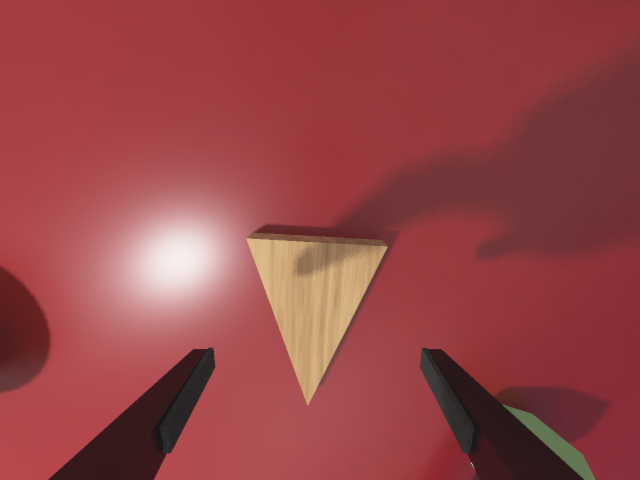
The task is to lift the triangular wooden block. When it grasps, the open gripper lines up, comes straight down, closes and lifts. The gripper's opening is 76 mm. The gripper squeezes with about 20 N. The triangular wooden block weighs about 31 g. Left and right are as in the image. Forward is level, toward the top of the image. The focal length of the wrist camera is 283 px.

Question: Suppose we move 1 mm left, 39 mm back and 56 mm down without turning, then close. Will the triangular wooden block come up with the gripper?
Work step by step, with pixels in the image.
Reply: Open fingertips: (252, 353) and (380, 353)
Their height above the table: 8 mm
Way in: clear.
The fingers overlap it by 6 mm from their tips.
Width at the pads: 24 mm
Once gripped, the pads press on it about 20° from head-on.
Weight: about 31 g
Center of mass: (314, 297), 36 mm horizontally from the middle of where it's gripped
The pads can hold that.
Answer: Yes.

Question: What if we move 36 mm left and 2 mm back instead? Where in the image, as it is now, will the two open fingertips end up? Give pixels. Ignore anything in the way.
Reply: (116, 362) and (321, 363)

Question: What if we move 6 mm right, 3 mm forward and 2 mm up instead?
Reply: (227, 354) and (438, 354)
